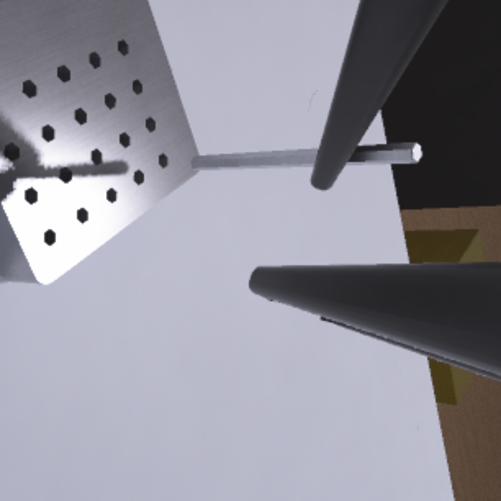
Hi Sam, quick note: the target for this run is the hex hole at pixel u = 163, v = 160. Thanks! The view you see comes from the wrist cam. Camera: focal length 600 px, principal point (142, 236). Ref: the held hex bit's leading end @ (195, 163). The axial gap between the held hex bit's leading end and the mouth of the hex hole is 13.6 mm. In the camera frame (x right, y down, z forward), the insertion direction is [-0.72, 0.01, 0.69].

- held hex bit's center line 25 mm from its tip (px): (282, 159)
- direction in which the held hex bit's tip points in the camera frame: [-0.62, -0.06, 0.78]
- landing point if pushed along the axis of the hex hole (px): (152, 168)
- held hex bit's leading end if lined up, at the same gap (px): (206, 154)
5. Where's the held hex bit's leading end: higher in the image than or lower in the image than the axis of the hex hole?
lower
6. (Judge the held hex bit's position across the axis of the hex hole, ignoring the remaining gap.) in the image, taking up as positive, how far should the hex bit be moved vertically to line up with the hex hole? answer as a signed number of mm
+1.6 mm
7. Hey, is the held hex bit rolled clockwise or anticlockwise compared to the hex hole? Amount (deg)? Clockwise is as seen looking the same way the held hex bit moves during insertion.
Unclear from this view: probably between 2 degrees clockwise and 40 degrees anticlockwise. I'd look again from closer, or from another side.
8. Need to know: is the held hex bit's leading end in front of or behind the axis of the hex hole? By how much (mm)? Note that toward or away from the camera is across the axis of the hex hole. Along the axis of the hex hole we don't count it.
4.5 mm in front
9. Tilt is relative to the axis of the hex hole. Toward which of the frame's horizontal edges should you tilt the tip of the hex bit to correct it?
Toward the bottom edge
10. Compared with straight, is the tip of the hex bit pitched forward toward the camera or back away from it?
The tip is pitched back away from the camera.
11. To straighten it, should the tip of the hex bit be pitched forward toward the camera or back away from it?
The tip should be pitched forward toward the camera.
